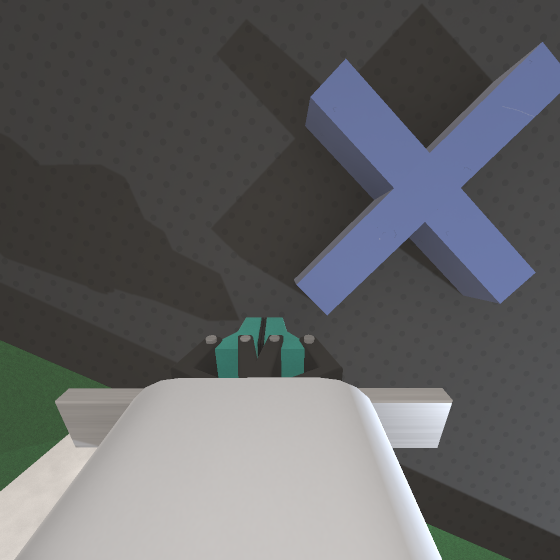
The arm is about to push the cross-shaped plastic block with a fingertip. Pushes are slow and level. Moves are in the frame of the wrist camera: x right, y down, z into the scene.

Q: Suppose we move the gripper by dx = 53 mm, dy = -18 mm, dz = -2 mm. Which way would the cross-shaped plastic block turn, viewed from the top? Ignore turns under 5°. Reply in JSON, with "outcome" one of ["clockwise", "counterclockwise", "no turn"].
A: {"outcome": "counterclockwise"}
